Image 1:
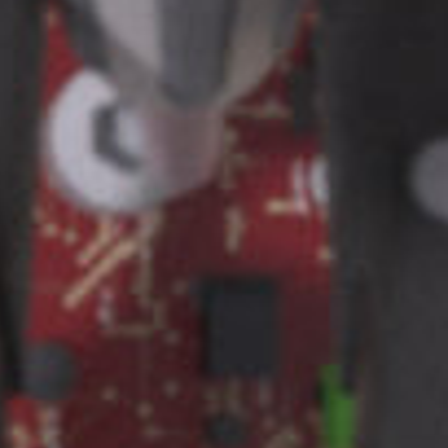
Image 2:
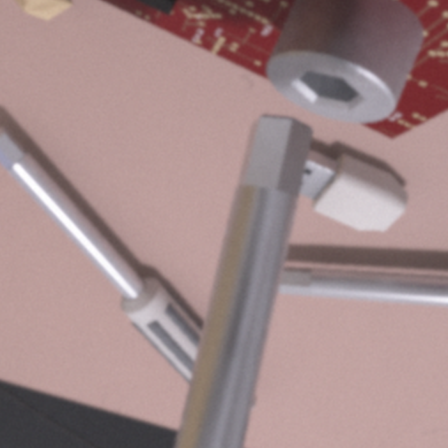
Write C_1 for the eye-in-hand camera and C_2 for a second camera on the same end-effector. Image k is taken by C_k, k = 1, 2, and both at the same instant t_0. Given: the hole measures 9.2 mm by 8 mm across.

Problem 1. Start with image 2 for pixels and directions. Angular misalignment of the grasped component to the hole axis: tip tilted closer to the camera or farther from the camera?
Closer
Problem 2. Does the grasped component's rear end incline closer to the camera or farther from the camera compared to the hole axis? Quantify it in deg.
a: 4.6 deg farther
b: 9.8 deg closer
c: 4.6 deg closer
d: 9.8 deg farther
a
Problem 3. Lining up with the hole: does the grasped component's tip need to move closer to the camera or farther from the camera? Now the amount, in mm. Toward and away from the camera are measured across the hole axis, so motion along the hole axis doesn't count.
Farther, 4.9 mm
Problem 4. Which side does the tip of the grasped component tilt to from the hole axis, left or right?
Left
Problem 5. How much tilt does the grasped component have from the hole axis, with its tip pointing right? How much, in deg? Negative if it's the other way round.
-10.5
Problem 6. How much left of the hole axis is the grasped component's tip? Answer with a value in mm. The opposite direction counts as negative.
+3.8
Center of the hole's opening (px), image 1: (128, 133)
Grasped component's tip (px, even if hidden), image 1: (180, 159)
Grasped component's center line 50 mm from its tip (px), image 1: (179, 78)
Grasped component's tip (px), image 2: (282, 123)
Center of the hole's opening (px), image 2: (327, 90)
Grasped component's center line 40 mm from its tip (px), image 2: (216, 415)
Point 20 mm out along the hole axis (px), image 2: (272, 216)
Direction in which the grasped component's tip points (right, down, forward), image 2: [0.24, -0.97, 0.09]
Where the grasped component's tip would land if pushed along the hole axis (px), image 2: (307, 66)
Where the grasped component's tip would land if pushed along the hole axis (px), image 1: (166, 167)
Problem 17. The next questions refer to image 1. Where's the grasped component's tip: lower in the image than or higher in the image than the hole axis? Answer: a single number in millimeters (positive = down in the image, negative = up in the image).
+4.1
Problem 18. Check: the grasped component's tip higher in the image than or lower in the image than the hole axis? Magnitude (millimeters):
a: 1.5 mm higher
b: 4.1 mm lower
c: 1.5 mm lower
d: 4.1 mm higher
b
